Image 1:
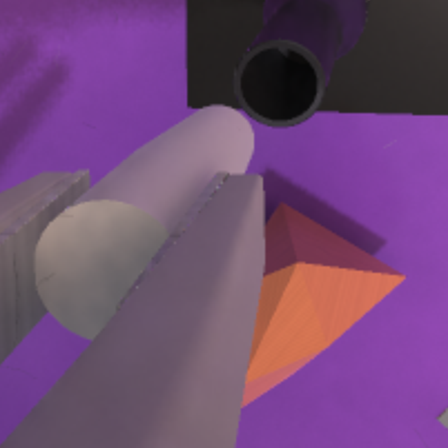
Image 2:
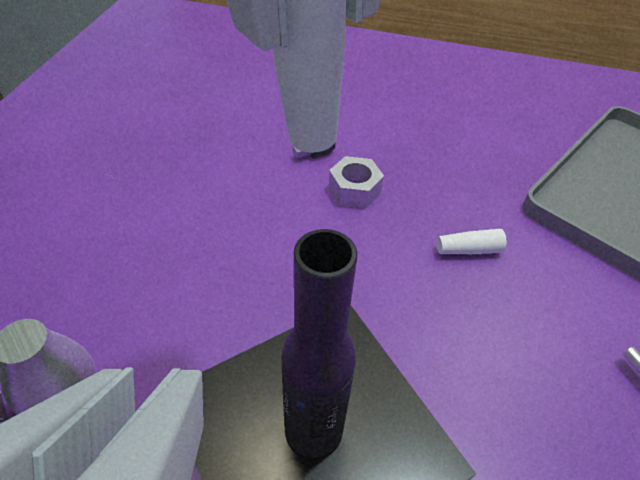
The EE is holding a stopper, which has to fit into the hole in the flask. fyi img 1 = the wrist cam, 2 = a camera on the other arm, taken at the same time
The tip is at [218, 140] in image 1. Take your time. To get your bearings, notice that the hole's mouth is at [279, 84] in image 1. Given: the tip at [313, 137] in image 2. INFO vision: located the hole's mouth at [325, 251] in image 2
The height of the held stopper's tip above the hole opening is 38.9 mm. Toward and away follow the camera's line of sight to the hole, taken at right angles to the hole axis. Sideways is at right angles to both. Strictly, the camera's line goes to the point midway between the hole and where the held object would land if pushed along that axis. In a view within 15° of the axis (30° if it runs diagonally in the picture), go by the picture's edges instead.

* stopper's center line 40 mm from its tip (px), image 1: [108, 271]
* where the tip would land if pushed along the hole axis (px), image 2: [309, 246]
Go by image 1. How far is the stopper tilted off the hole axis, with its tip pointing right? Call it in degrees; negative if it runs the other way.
4
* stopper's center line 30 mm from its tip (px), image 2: [306, 6]
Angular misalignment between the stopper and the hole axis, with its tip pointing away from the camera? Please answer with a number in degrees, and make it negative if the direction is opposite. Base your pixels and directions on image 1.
2
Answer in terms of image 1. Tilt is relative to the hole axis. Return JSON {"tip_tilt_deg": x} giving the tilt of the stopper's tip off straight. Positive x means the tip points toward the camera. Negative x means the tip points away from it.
{"tip_tilt_deg": -2}
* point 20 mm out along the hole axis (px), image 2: [329, 202]
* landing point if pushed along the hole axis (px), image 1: [264, 65]
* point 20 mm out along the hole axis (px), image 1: [261, 120]
